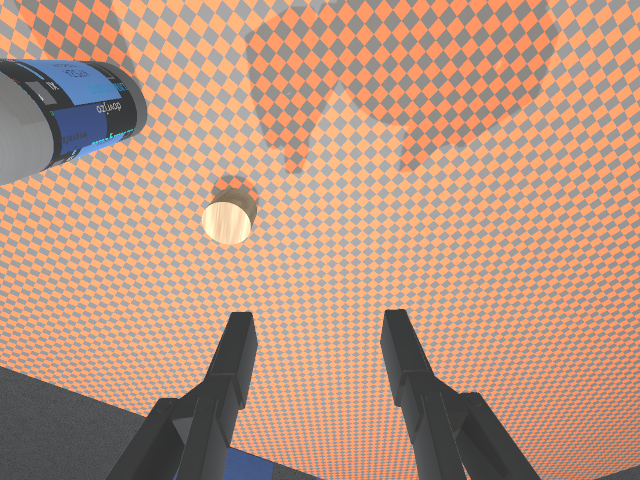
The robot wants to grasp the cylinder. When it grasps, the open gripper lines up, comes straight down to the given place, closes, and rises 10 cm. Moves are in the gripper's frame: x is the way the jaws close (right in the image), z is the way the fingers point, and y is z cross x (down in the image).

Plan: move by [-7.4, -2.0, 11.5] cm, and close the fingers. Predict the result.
It's held firmly, and lifts cleanly.

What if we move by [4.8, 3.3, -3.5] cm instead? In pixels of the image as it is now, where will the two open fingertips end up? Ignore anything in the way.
[350, 433] and [488, 430]

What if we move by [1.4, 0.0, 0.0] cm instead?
[283, 328] and [409, 326]

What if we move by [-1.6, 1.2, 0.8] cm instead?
[232, 332] and [348, 330]

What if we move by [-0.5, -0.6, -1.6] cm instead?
[236, 347] and [378, 345]

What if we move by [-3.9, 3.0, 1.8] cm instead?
[204, 340] and [309, 338]

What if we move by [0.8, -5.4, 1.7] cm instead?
[264, 221] and [403, 219]

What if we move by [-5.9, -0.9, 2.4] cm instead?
[158, 287] and [273, 285]

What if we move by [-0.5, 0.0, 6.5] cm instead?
[264, 257] and [356, 256]
